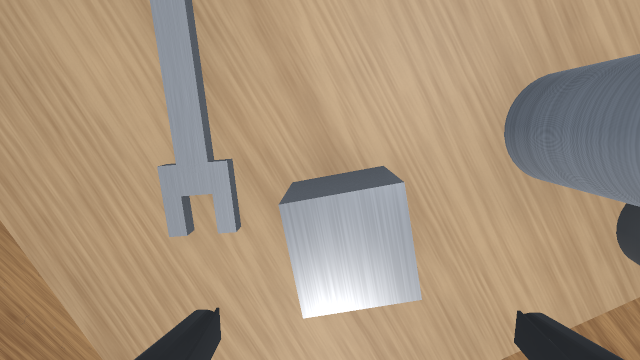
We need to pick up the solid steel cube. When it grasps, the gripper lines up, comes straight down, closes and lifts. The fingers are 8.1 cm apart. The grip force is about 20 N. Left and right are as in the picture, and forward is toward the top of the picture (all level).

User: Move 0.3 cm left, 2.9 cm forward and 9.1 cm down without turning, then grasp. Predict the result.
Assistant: It slips out as the fingers close.

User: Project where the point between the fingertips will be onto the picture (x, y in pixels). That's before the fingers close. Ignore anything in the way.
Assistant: (343, 172)

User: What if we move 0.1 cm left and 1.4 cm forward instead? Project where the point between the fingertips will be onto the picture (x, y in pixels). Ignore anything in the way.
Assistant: (365, 277)

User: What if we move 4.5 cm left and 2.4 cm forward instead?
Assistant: (199, 239)
